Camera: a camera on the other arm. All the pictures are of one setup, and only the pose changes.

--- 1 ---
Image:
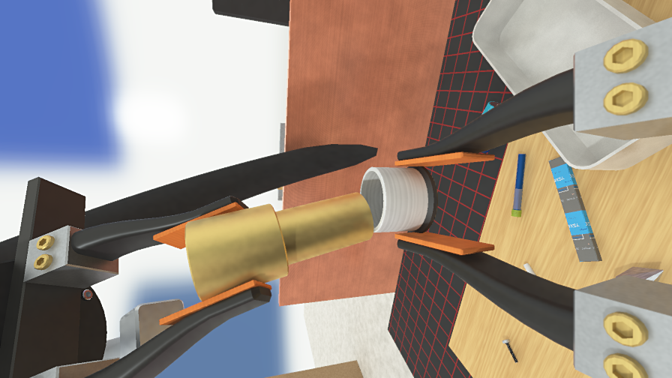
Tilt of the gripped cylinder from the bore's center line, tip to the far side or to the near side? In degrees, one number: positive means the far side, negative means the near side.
4.6
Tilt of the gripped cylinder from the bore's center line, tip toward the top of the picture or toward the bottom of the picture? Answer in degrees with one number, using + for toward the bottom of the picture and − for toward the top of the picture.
-12.4
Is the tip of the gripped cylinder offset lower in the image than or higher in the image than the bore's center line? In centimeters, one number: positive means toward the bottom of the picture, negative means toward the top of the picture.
0.73
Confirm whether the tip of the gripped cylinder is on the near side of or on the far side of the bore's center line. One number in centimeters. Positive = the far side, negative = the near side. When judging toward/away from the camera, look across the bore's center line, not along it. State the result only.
0.54
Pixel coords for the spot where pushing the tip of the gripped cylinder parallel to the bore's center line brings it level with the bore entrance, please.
[366, 215]
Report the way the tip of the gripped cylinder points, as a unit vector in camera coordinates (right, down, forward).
[0.91, -0.21, 0.35]
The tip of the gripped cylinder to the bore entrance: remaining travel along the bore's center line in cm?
0.29 cm

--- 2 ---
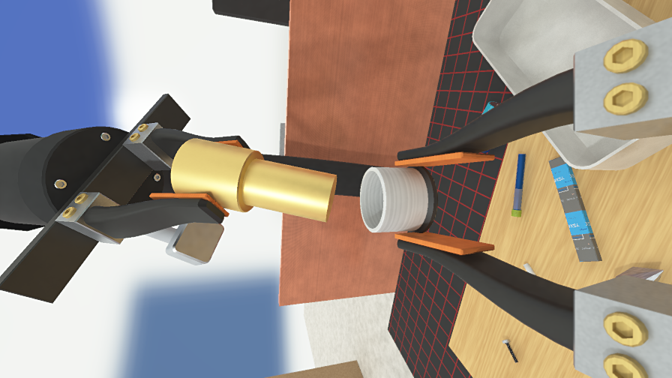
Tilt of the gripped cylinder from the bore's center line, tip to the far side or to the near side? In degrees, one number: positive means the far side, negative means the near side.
-19.8
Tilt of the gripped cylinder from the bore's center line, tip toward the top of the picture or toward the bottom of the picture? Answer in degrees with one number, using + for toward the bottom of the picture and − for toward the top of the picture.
12.5
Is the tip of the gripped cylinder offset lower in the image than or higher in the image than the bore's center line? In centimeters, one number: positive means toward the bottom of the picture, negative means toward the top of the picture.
-0.06
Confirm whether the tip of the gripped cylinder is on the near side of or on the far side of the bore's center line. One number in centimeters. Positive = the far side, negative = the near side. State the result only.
0.97
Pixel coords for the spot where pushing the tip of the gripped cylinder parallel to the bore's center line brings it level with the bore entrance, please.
[363, 198]
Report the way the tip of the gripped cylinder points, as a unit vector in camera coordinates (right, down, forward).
[0.98, 0.20, -0.08]
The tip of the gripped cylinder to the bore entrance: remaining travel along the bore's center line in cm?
1.54 cm

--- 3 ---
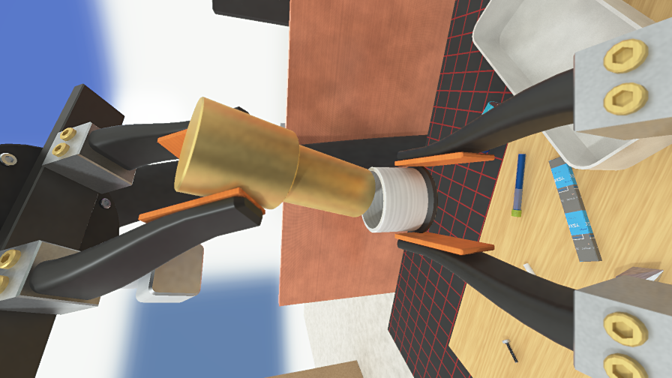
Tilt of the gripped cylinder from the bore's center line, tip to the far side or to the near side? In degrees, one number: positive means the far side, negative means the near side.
20.0
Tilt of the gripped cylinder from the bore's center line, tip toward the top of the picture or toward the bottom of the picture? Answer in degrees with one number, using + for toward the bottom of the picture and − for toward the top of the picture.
12.4
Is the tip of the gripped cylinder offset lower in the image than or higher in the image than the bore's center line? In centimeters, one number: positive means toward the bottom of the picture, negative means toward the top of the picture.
-0.33
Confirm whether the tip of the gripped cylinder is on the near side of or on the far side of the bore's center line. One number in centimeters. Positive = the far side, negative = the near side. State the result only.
0.24
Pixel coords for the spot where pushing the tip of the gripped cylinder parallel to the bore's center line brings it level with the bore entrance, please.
[368, 192]
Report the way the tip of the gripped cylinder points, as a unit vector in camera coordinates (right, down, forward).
[0.80, 0.22, 0.56]
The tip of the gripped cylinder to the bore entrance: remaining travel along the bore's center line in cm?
0.53 cm

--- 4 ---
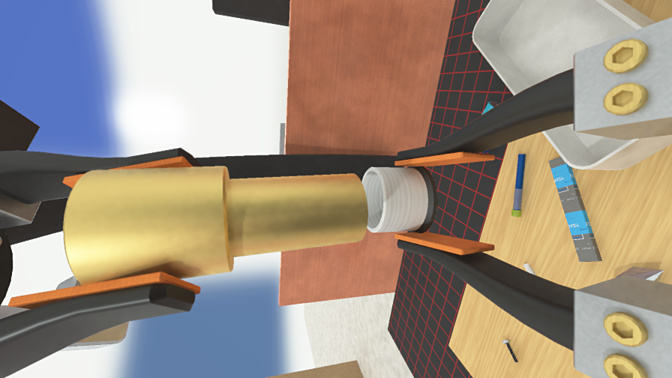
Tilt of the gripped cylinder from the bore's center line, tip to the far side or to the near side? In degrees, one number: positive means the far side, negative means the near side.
2.0
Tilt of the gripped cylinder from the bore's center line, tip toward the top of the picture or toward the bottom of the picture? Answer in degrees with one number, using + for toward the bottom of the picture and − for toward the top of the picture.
-3.5
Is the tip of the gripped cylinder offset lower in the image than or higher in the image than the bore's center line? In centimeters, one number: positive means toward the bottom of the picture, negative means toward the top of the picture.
0.29
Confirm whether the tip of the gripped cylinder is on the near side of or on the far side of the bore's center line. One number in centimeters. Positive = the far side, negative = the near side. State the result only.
-2.74
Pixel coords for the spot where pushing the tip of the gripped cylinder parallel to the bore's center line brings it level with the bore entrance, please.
[401, 206]
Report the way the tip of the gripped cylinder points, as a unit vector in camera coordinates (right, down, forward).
[0.95, -0.06, 0.30]
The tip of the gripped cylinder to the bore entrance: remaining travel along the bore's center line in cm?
1.75 cm

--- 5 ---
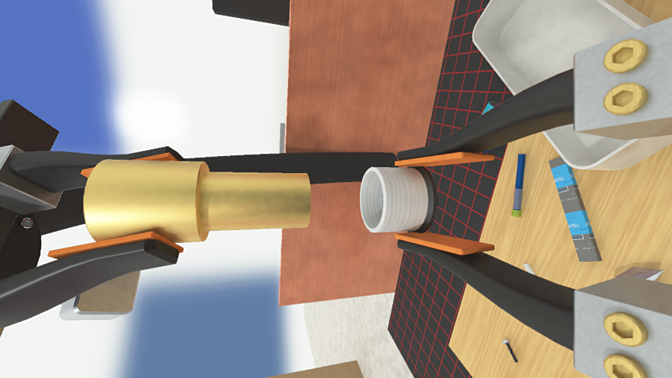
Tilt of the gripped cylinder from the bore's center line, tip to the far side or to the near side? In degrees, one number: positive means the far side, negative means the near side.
0.0
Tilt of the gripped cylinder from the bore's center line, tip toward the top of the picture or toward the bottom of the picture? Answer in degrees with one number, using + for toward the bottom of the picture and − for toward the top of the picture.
0.0
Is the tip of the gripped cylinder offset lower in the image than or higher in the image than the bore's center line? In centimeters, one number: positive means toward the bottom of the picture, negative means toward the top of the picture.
0.00
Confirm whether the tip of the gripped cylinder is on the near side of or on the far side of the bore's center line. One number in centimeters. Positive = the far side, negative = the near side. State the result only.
0.00
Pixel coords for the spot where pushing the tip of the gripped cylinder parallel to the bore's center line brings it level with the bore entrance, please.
[371, 199]
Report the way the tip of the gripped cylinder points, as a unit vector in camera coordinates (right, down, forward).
[0.96, 0.00, 0.27]
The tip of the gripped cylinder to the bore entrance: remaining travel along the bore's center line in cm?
2.88 cm

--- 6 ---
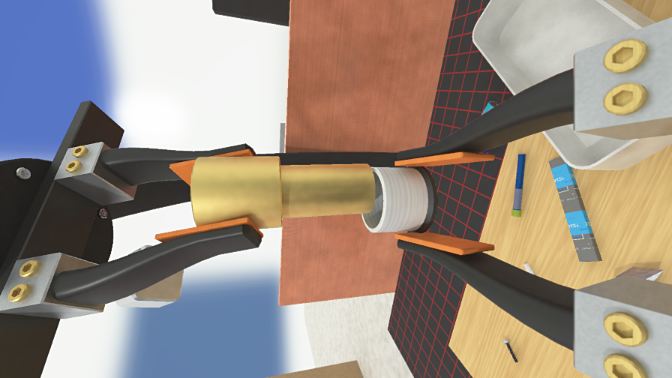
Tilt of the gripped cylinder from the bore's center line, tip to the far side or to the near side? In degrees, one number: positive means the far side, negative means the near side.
-2.5
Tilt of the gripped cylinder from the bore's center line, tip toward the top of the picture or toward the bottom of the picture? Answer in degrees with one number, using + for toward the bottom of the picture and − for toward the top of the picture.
-2.1
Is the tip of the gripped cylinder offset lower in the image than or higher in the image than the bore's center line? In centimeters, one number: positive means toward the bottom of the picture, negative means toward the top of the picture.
-0.50
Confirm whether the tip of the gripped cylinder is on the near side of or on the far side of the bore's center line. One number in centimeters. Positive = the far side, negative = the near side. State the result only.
0.32
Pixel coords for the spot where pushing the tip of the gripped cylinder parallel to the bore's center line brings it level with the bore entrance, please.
[368, 188]
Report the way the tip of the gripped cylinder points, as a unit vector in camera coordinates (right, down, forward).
[0.97, -0.04, 0.22]
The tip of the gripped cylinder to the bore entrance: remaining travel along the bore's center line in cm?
0.08 cm

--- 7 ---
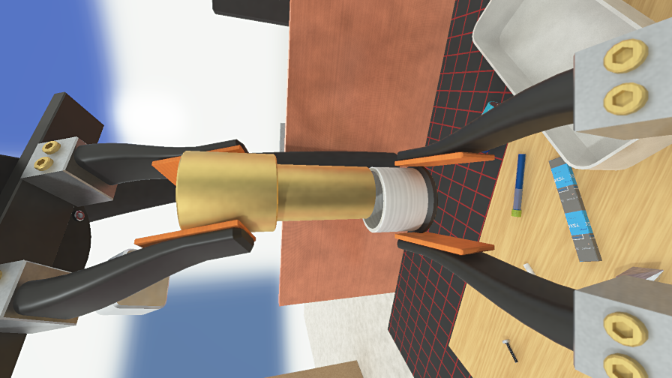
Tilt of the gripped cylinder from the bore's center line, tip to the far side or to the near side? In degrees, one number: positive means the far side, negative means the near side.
2.0
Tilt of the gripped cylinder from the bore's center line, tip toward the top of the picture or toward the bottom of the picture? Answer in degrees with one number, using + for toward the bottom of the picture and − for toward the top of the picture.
0.1
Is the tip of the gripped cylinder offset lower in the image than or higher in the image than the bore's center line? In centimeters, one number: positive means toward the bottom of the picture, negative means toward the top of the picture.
-0.31
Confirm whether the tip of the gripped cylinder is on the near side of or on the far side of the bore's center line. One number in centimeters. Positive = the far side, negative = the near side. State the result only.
-0.18
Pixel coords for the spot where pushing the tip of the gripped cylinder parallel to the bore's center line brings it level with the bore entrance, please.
[372, 192]
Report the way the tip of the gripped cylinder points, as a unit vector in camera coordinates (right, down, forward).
[0.95, 0.00, 0.30]
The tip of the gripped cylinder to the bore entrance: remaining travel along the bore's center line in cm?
0.37 cm
